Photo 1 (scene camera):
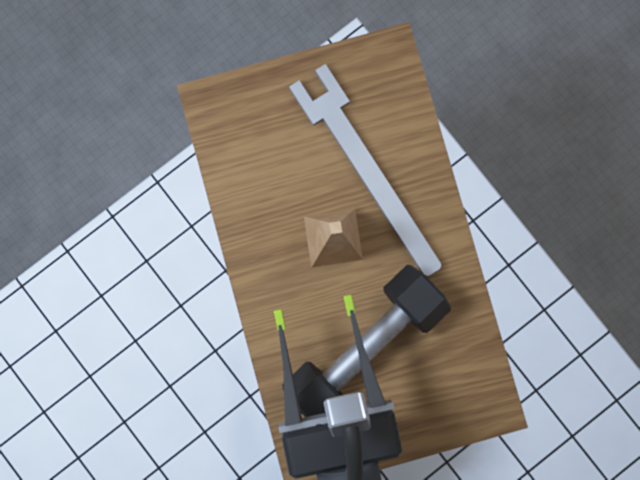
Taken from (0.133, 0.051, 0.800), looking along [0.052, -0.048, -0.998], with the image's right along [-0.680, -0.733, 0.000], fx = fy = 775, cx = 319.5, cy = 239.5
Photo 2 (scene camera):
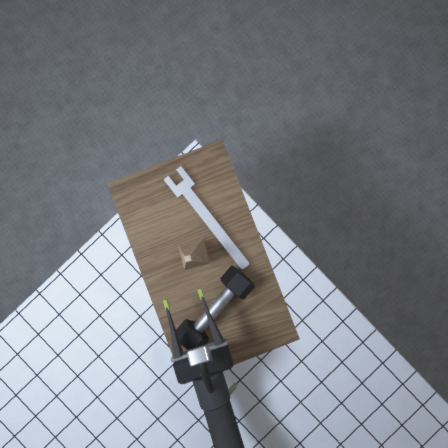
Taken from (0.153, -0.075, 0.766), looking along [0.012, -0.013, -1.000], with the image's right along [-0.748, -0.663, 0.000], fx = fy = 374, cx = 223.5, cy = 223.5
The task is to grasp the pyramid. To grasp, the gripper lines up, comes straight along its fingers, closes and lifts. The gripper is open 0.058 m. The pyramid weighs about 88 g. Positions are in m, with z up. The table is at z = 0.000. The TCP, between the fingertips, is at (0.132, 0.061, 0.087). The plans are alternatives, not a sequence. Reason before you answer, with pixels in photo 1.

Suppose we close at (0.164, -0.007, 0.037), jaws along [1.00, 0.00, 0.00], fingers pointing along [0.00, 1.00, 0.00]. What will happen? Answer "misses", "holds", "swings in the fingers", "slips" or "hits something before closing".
Open fingertips: (321, 210) and (361, 253)
Their height above the table: 0.037 m
Way in: clear.
The fingers overlap it by 0.020 m from their tips.
They meet a corner or a slope.
That's too steep for friction to hold.
Answer: slips

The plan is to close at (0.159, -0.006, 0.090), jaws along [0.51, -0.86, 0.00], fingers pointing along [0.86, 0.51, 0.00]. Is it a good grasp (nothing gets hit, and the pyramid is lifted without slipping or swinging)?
Open fingertips: (337, 262) and (355, 201)
Their height above the table: 0.090 m
Way in: clear.
The fingers overlap it by 0.004 m from their tips.
They meet a corner or a slope.
That's too steep for friction to hold.
Answer: No.

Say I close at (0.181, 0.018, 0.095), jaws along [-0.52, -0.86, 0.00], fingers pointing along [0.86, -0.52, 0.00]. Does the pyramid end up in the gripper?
Open fingertips: (279, 237) and (342, 224)
Their height above the table: 0.095 m
Way in: a finger hits the pyramid at (348, 240).
Answer: No.
